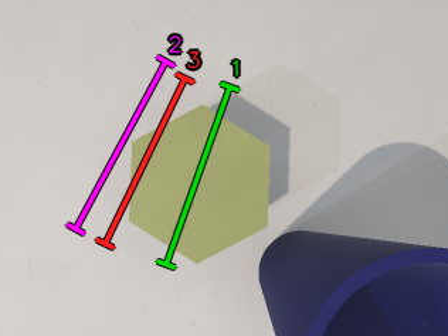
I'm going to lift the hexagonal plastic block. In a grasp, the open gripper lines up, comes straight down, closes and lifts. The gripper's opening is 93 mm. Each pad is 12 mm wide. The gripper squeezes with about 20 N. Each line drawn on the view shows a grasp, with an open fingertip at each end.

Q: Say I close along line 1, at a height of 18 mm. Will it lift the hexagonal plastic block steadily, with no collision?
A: Yes
